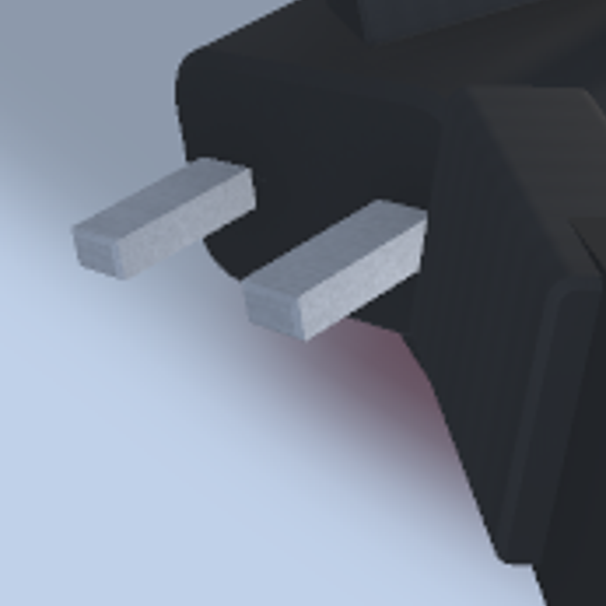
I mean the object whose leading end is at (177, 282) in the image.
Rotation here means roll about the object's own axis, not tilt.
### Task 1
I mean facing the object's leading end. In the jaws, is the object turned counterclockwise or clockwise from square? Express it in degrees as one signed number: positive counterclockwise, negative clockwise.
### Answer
-5
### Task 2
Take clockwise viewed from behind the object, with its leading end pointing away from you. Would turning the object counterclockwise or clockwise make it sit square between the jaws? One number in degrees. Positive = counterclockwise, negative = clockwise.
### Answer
-5
